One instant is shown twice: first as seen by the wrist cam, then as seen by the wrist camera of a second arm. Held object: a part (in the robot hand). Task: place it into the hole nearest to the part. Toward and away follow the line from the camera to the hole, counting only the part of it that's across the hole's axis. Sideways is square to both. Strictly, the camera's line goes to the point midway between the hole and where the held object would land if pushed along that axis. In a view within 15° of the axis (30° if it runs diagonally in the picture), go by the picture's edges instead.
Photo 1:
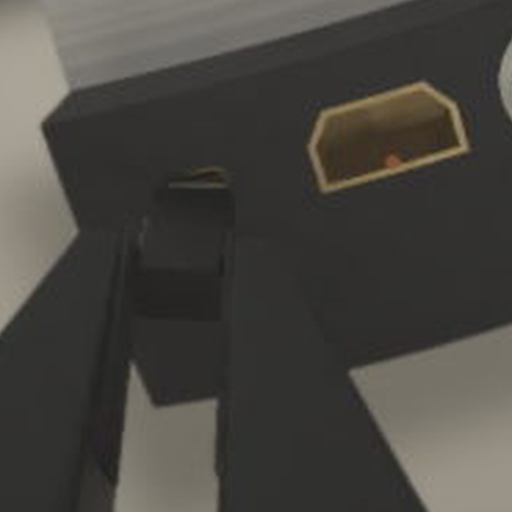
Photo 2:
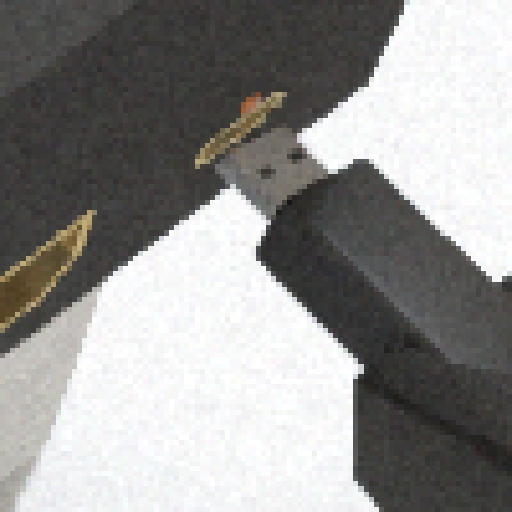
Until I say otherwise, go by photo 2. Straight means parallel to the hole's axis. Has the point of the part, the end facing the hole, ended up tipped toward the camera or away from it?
Away from it

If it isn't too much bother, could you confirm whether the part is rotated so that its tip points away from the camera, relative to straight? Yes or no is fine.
Yes

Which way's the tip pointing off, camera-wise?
Away from the camera.
